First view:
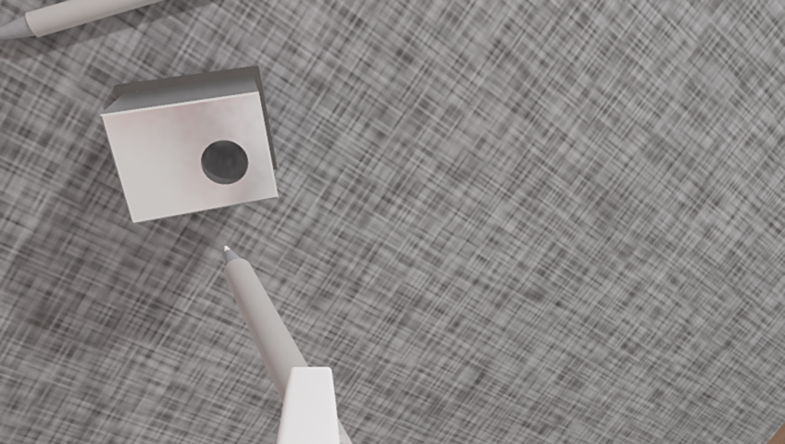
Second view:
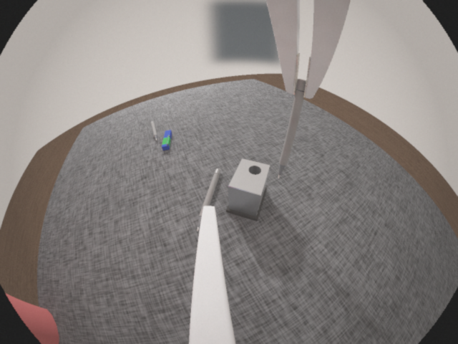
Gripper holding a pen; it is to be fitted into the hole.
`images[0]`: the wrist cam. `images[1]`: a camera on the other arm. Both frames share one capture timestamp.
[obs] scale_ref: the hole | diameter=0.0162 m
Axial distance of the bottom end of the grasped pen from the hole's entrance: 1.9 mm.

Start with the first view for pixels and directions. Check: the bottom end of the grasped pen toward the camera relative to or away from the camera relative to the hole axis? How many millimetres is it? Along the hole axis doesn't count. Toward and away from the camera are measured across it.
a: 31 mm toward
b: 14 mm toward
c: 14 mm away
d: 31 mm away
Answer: d
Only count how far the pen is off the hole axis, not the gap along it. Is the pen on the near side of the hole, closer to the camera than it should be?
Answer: No
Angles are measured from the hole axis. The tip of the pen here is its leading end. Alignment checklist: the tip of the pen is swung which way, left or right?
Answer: left
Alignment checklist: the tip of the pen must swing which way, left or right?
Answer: right
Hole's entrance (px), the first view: [224, 162]
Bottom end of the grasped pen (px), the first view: [225, 247]
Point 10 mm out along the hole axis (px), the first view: [224, 170]
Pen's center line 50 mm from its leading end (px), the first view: [257, 310]
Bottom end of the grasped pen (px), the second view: [278, 178]
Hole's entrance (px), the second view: [254, 170]
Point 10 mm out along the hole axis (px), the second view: [255, 164]
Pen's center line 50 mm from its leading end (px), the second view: [289, 140]
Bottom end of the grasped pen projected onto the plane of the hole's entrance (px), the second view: [278, 179]
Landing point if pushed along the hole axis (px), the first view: [225, 245]
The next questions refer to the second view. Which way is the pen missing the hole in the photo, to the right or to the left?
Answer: It's missing it to the right.
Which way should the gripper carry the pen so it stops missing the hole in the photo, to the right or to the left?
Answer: It should carry it to the left.
